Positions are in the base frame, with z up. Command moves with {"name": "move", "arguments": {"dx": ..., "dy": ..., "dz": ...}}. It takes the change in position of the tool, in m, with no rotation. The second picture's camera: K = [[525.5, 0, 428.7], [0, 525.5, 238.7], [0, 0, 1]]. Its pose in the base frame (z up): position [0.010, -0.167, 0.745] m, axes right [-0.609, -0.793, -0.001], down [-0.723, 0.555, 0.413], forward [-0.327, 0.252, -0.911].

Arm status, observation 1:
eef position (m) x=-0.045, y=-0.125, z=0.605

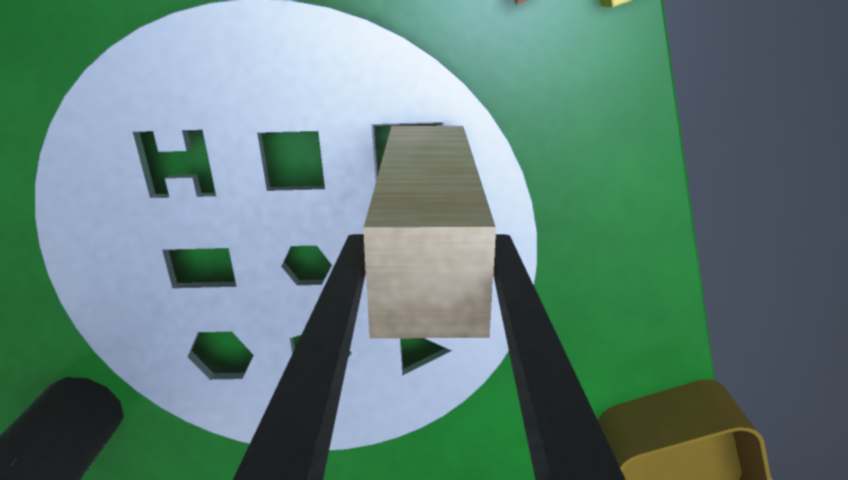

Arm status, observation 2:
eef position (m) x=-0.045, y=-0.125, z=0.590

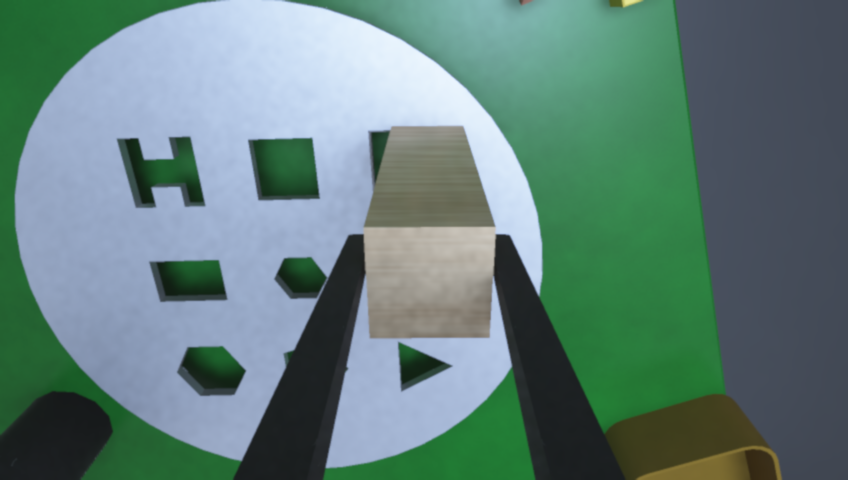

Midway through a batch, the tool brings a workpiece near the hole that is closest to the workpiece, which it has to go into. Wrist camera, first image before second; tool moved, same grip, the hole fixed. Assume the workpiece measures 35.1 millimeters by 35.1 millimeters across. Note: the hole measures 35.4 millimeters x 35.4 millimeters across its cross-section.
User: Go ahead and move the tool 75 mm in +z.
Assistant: {"name": "move", "arguments": {"dx": 0.000, "dy": 0.000, "dz": 0.075}}

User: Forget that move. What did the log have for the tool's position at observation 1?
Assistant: x=-0.045, y=-0.125, z=0.605
